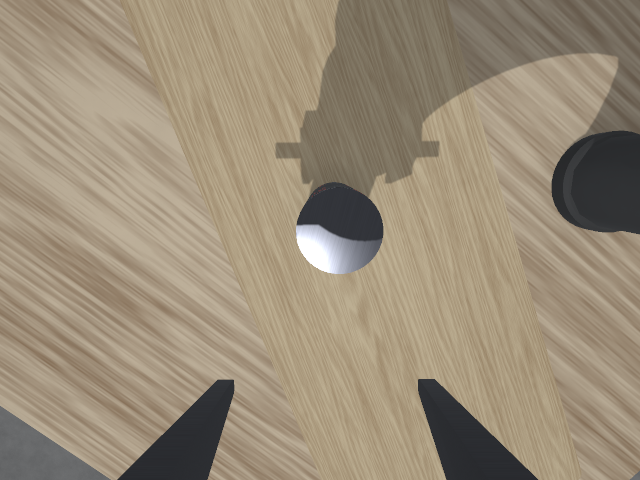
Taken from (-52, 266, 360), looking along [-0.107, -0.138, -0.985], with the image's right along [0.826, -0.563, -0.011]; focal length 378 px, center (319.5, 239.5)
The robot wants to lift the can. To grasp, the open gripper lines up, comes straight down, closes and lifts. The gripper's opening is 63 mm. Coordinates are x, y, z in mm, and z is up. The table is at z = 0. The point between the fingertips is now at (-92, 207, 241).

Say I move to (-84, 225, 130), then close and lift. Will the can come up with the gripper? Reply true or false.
false

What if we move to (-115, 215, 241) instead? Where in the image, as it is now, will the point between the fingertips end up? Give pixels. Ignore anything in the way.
(258, 399)

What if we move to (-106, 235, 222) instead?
(255, 320)

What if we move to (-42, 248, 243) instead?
(384, 200)

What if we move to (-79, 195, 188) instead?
(360, 329)

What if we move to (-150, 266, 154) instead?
(181, 272)

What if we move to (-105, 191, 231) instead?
(321, 419)

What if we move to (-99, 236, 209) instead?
(272, 298)
